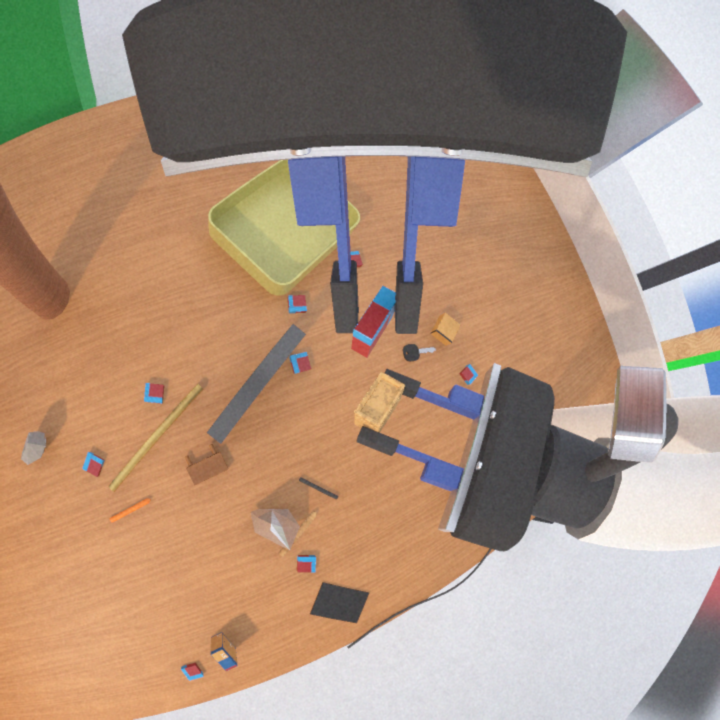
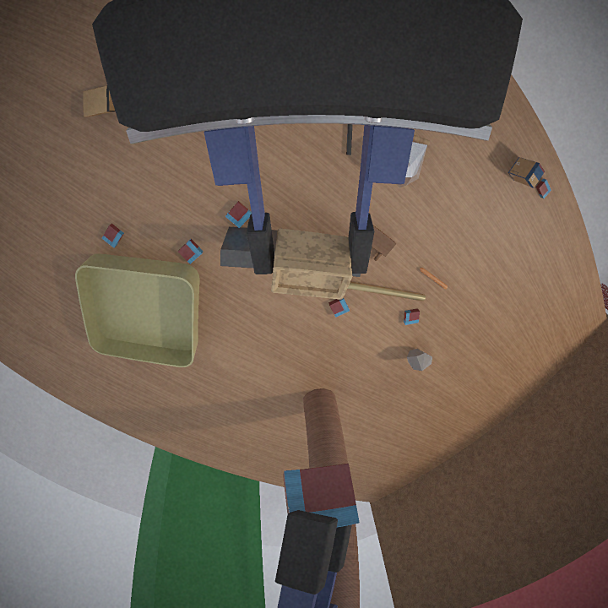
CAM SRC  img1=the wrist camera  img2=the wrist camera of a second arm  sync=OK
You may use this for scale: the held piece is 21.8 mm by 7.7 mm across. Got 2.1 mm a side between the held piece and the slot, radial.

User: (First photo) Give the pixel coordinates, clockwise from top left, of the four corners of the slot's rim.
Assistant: [382, 376], [399, 386], [377, 420], [360, 410]
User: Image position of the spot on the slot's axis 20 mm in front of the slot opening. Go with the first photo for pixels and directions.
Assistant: [382, 384]
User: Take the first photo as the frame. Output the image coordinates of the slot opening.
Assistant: [380, 398]
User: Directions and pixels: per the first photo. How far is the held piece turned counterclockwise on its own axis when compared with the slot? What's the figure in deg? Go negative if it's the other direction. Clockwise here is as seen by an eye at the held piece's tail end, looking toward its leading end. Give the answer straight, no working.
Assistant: 2
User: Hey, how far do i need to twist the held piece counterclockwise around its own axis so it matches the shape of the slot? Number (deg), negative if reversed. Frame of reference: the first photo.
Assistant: -2
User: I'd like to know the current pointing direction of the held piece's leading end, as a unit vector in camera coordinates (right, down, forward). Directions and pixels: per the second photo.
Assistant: [-0.13, -0.76, 0.63]
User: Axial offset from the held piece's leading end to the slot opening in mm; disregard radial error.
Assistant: 71.2 mm
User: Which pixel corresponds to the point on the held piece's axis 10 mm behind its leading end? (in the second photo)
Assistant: [319, 497]
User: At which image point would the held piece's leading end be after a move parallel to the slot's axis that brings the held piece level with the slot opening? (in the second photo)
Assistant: [315, 295]
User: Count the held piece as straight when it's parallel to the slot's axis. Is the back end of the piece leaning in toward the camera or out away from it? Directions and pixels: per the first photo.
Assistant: toward
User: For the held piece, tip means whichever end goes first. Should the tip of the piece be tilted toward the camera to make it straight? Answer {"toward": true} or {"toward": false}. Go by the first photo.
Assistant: {"toward": true}
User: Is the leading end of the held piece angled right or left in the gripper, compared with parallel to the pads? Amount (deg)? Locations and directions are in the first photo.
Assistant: 6 degrees left
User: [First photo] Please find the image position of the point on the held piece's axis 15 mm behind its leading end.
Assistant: [375, 318]
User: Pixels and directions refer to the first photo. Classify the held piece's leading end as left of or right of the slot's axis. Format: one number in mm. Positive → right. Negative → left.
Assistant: -8.2
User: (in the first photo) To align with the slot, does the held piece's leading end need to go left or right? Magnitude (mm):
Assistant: 8.2 mm right
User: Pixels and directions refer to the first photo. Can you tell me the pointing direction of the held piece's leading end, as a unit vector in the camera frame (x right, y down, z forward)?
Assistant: [-0.07, 0.30, 0.95]
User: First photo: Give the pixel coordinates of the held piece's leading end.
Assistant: [372, 333]
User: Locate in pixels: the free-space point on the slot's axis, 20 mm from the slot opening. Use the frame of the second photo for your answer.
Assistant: [310, 327]
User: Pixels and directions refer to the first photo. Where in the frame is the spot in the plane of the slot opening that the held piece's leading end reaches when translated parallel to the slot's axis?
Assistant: [366, 396]
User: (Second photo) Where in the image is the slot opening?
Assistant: [310, 284]
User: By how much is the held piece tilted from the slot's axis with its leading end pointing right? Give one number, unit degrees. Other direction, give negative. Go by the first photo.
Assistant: -4
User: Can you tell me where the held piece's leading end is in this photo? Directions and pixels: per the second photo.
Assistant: [315, 469]
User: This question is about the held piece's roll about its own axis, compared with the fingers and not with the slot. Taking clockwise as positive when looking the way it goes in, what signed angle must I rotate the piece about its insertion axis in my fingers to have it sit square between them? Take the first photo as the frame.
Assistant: -29°
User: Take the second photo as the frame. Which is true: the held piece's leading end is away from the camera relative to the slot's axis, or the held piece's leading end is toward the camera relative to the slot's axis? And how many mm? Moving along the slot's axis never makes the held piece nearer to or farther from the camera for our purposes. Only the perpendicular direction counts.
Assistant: 7.9 mm away
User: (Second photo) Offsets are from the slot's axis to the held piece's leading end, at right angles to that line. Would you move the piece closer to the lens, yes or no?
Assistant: Yes
